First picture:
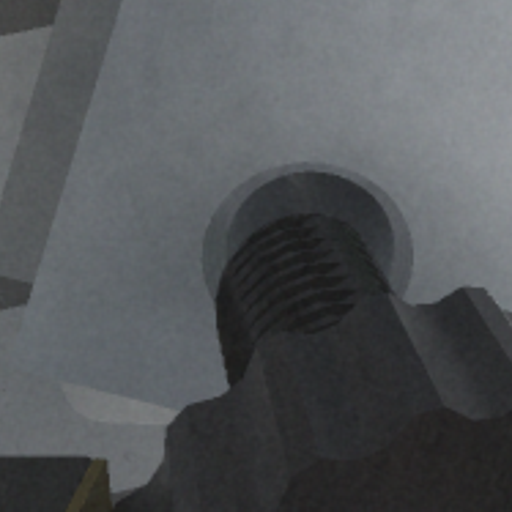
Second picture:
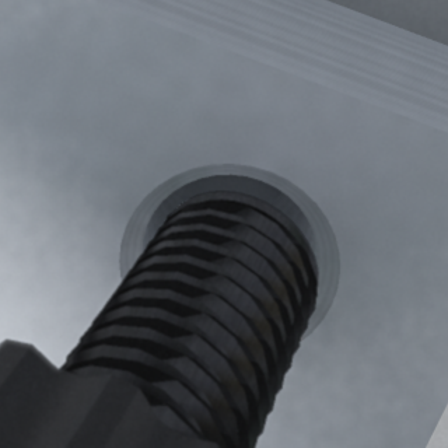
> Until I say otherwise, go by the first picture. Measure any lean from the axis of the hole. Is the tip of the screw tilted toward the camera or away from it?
away

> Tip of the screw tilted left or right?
Left

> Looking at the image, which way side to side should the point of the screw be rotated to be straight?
Right

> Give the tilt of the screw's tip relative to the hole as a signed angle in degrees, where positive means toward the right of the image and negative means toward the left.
-16°

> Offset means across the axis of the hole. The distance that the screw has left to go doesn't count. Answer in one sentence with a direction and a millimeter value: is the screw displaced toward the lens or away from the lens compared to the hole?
It is displaced 2 mm away from the lens.
